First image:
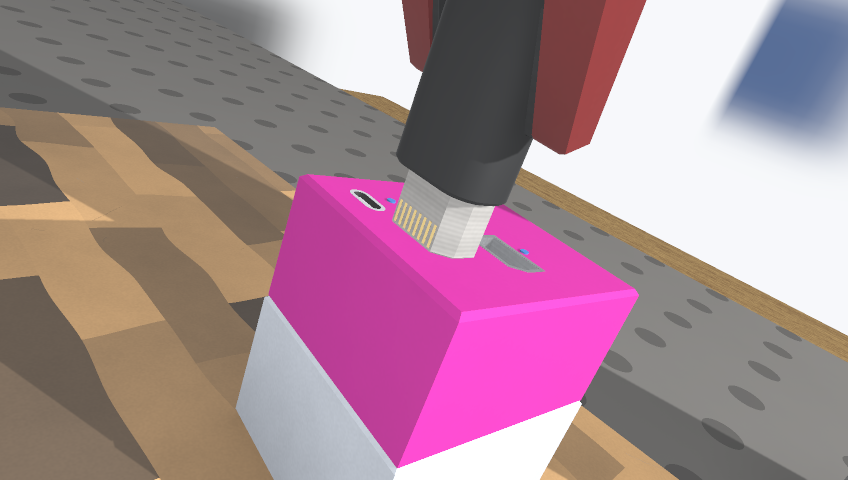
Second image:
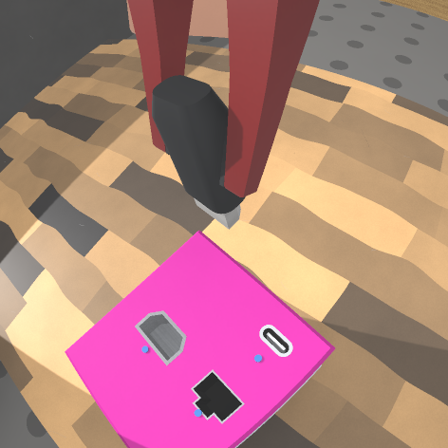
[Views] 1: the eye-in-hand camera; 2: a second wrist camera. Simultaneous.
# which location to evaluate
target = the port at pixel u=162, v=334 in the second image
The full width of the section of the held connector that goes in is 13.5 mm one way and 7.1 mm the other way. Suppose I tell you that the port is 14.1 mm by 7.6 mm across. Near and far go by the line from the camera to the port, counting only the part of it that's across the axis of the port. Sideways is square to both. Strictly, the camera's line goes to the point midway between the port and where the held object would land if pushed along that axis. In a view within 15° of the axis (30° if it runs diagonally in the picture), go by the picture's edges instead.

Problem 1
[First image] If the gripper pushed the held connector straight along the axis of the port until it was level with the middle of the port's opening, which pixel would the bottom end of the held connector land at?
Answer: (406, 294)
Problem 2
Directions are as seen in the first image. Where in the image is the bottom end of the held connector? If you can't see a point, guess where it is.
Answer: (427, 236)
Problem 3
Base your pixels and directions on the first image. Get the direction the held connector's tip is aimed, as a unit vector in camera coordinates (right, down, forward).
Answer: [-0.32, 0.88, 0.36]
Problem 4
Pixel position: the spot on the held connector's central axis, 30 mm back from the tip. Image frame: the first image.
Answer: (503, 32)
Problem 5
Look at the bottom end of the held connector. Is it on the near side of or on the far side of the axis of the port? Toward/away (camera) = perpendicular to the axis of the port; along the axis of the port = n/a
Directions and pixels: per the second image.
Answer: Far side
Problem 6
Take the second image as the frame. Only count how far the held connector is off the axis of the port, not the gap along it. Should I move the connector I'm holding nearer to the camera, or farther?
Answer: I should move it nearer.
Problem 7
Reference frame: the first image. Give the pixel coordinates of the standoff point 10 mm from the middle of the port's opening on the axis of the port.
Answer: (523, 211)
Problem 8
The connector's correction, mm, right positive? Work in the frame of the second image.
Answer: -32.8 mm
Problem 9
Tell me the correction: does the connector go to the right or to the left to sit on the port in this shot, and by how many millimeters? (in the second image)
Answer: To the left, 32.8 millimeters
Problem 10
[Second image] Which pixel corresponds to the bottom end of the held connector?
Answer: (220, 209)
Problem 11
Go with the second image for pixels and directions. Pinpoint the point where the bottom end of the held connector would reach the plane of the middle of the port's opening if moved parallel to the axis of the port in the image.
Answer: (226, 227)
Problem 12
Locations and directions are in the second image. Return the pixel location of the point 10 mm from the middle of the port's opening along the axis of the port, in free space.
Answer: (150, 325)
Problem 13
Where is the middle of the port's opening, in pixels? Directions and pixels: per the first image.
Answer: (505, 253)
